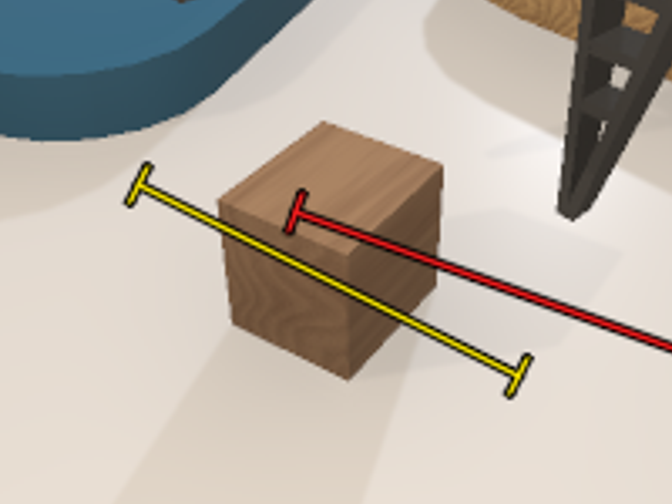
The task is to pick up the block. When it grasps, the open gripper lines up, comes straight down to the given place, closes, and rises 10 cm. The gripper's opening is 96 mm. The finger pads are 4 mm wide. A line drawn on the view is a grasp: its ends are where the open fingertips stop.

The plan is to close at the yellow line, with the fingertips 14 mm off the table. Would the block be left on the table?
No
